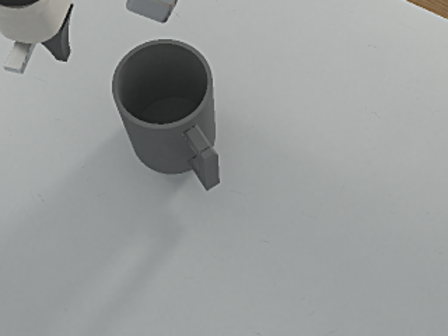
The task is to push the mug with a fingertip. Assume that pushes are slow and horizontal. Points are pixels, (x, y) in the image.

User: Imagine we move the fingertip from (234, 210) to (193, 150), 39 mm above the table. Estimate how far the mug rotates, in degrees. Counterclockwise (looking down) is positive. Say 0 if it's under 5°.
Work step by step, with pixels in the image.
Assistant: In the image, it goes mostly up.
The center of mass is at (173, 119).
The push's line passes through the center of mass.
Pushing up, through the center of mass, slides it with almost no turn.
Answer: 0
